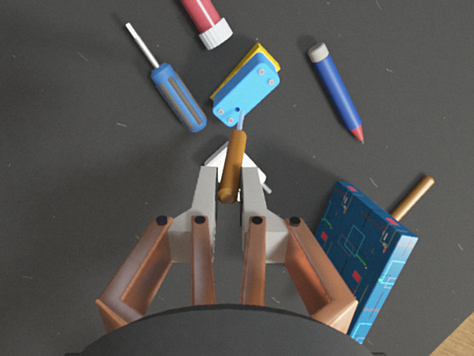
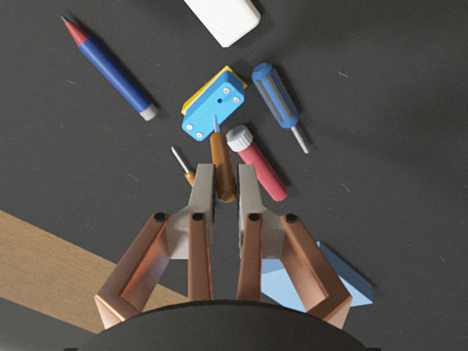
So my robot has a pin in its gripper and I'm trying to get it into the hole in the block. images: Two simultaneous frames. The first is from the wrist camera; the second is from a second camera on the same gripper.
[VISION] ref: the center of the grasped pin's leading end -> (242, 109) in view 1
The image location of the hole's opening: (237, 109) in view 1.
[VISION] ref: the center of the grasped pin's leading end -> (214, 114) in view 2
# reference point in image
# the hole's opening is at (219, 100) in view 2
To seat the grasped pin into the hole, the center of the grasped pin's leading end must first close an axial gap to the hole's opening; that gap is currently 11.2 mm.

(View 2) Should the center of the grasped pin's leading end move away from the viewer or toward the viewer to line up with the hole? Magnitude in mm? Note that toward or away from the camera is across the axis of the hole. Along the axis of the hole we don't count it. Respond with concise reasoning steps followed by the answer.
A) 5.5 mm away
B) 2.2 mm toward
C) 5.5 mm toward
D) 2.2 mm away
View 2: leading end at (214, 114), hole at (219, 100)
View 1: leading end at (242, 109), hole at (237, 109)
Let g be the gap along the axis, d the offset away from view 2's camera, and s the offset to the right in view 2
s ≈ -3.2 mm
In view 2 it looks 9.5 mm out along the axis: 0.4 g + 0.92 d + 0.01 s = 9.5
In view 1 it looks 0.0 mm out along the axis: 0.41 g - 0.9 d - 0.11 s = 0.0
Solving: g = 11.2 mm, d = 5.5 mm
Answer: C
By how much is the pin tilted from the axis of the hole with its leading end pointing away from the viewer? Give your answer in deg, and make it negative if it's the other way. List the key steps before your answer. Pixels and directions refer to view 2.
Leading end at (214, 114)
50 mm back along its center line: (220, 148)
If it were straight, that would be at (211, 150)
The difference has a component of 2.3 px toward the viewer
At about 1.42 px/mm, that's 2.3 / 1.42 = 1.6 mm
Its back end leans asin(1.6 / 50) = 2° that way, so its leading end points away from the viewer
Answer: 2
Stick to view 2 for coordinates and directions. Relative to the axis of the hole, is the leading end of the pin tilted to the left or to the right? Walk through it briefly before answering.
Leading end at (214, 114)
50 mm back along its center line: (220, 148)
If it were straight, that would be at (211, 150)
The difference has a component of 8.2 px to the right
At about 1.66 px/mm, that's 8.2 / 1.66 = 4.9 mm
Its back end leans asin(4.9 / 50) = 6° that way, so its leading end points to the left
Answer: Left
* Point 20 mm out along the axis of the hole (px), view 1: (237, 121)
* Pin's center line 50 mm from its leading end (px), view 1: (236, 146)
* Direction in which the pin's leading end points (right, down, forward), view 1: [0.09, -0.60, 0.79]
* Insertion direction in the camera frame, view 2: [-0.01, -0.58, 0.81]
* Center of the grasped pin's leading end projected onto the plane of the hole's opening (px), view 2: (215, 107)
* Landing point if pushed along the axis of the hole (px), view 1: (242, 102)
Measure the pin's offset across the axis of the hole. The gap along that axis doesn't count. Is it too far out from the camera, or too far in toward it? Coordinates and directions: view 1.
Too far in toward the camera, 5.1 mm.
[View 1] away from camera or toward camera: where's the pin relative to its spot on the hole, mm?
toward camera, 5.1 mm
